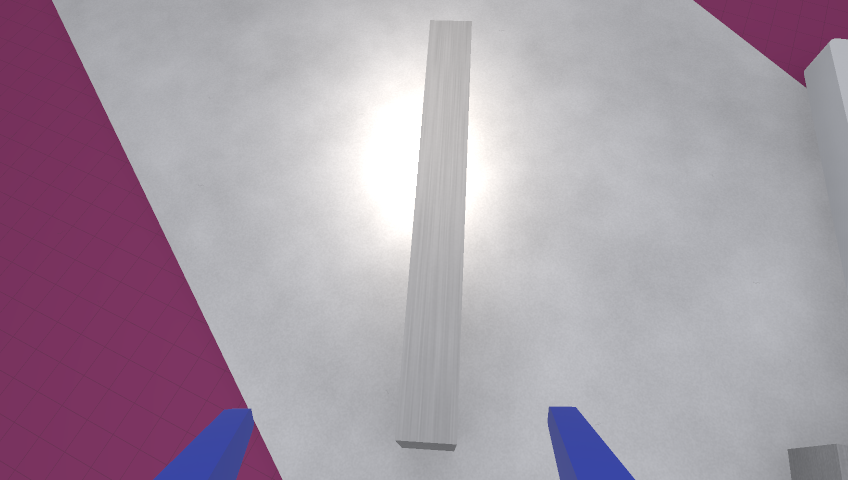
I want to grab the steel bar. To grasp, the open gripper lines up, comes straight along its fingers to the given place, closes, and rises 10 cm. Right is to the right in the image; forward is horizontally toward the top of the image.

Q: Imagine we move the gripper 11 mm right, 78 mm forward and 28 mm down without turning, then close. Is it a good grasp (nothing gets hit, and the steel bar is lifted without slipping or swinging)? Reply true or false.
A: true

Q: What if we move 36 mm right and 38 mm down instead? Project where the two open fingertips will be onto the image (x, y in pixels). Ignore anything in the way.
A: (397, 429) and (636, 428)

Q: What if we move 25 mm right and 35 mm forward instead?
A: (352, 291) and (620, 288)

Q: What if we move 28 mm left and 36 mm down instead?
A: (204, 429) and (441, 428)
